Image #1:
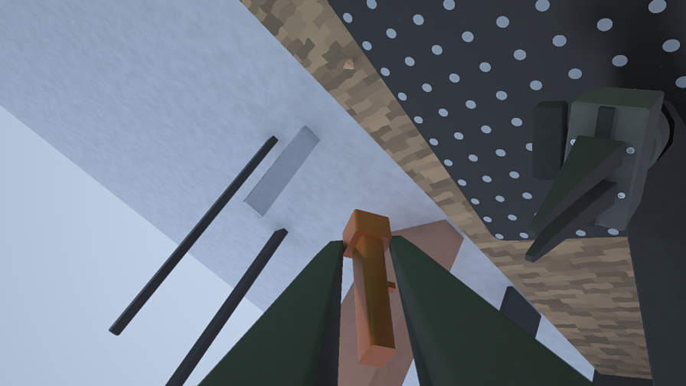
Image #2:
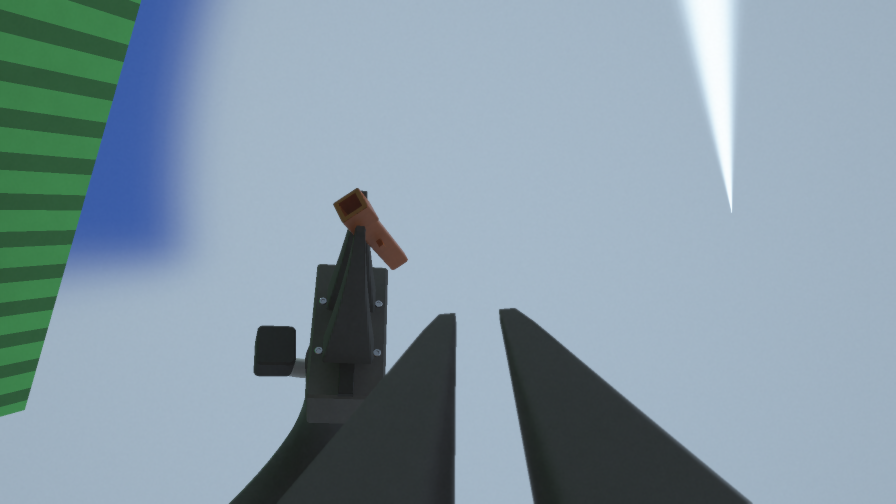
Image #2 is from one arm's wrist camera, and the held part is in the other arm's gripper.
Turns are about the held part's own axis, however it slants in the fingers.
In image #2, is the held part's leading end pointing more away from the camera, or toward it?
toward

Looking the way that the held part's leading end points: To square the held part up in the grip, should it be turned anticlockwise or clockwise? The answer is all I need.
anticlockwise

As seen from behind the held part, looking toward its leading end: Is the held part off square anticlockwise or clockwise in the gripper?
clockwise
